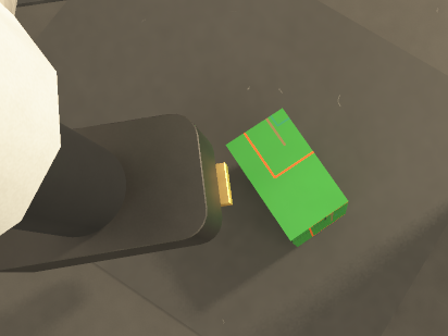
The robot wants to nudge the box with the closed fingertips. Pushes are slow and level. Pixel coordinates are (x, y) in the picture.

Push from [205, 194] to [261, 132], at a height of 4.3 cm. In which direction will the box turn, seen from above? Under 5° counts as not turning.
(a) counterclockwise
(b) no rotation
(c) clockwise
c
